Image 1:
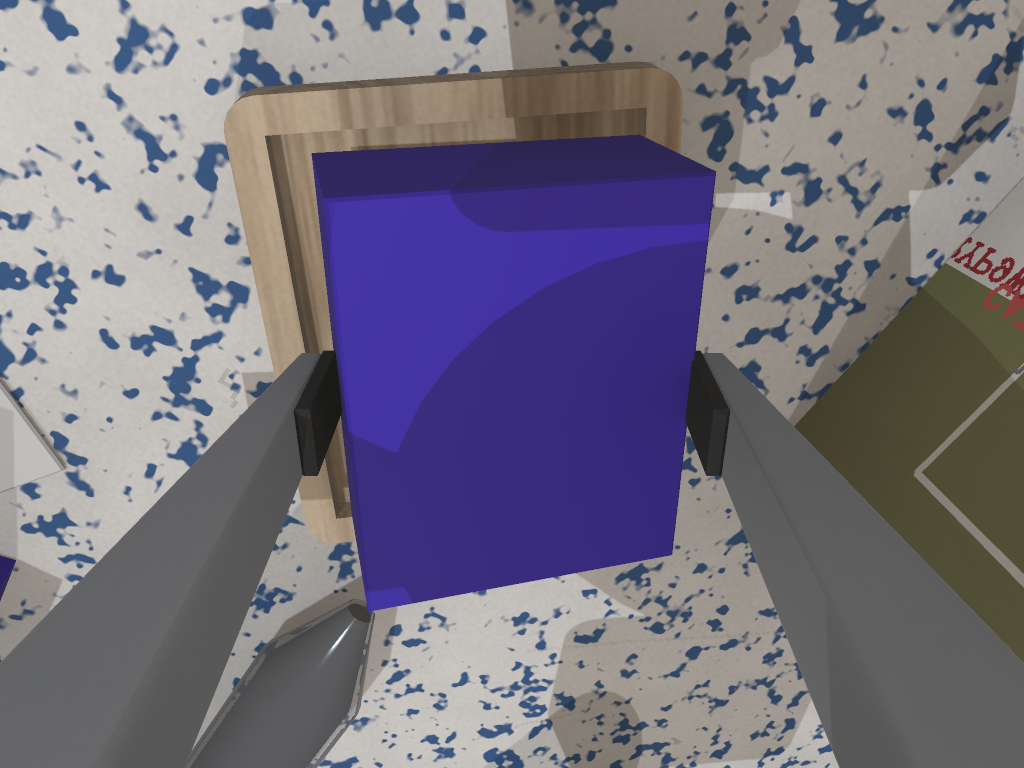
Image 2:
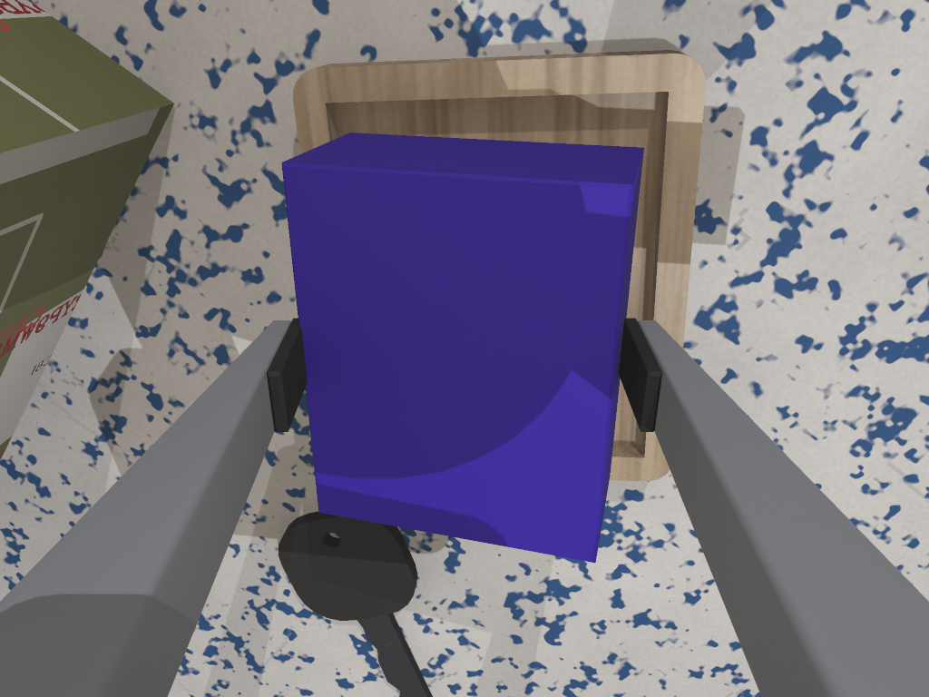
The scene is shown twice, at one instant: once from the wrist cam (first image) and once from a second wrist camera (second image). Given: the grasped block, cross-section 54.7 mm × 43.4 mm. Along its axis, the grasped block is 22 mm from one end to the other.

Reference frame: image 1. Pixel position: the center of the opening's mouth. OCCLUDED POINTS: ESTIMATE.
(475, 333)
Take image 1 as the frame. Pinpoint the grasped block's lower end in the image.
(485, 336)
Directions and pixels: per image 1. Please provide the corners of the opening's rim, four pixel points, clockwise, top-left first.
(264, 135), (646, 107), (635, 484), (336, 518)
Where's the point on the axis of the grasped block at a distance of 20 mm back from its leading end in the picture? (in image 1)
(524, 400)
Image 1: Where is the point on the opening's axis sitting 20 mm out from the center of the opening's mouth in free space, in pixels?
(489, 398)
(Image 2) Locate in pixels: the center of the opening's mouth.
(497, 294)
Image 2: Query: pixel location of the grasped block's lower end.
(488, 313)
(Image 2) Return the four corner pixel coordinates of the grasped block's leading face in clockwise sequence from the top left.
(351, 132), (644, 147), (610, 475), (371, 438)
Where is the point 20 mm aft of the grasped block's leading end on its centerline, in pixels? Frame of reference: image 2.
(453, 369)
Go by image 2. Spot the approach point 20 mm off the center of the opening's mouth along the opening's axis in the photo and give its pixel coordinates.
(485, 346)
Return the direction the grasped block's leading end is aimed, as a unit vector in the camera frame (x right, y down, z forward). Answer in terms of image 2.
[0.26, -0.42, 0.87]
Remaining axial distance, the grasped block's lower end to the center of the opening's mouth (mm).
4.4 mm
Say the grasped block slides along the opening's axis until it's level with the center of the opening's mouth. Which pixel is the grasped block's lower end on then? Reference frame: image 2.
(490, 303)
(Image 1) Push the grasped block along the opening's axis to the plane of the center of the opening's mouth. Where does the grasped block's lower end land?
(482, 323)
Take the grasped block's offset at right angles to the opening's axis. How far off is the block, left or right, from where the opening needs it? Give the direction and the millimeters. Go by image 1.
1.4 mm right
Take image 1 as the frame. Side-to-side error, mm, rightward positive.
1.4 mm
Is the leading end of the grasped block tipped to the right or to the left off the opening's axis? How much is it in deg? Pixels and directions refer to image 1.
left, 8°
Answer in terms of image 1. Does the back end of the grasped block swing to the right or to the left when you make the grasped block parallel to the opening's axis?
left
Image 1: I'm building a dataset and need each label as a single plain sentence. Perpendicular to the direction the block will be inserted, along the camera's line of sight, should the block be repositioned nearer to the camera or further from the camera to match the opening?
It should be repositioned further from the camera.
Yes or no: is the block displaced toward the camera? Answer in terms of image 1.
Yes
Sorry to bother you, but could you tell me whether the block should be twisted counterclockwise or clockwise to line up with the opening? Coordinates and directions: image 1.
Counterclockwise
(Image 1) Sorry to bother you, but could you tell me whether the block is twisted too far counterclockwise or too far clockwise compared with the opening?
Clockwise
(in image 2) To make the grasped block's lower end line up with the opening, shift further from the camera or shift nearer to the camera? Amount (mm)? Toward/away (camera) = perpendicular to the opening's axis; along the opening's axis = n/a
nearer, 1.8 mm
